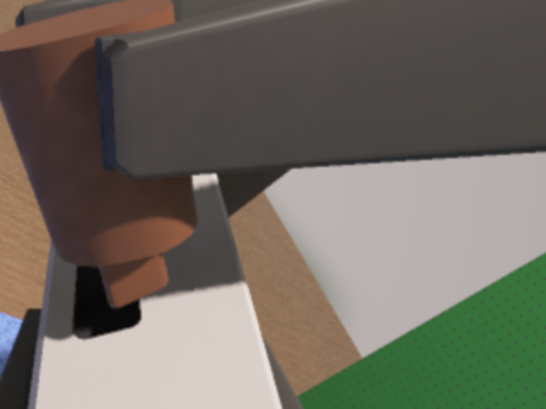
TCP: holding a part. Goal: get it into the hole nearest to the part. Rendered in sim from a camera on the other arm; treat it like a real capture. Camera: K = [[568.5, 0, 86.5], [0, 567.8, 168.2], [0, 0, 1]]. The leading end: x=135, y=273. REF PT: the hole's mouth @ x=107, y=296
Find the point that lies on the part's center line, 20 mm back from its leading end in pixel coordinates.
x=103, y=138
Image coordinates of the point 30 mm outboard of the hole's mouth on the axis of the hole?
x=113, y=118
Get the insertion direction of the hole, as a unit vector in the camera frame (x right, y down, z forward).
[0.00, 0.84, 0.55]
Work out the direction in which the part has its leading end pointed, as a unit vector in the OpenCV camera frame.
[0.23, 0.91, 0.35]
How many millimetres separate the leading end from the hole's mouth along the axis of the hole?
7.4 mm
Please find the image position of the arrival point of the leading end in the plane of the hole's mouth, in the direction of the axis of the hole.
x=133, y=311
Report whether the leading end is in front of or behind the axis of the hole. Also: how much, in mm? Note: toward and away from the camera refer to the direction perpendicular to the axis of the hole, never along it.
in front, 2.6 mm
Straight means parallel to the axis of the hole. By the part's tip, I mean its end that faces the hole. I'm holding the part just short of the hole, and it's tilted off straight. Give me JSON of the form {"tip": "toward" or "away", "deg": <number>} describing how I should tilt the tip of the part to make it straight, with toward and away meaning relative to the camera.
{"tip": "away", "deg": 11}
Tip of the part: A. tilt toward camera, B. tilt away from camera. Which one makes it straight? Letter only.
B
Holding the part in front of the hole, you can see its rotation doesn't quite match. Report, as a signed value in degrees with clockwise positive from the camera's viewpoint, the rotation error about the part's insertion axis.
-5 degrees
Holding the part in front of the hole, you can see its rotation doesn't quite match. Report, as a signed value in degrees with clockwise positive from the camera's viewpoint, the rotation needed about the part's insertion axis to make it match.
+5 degrees
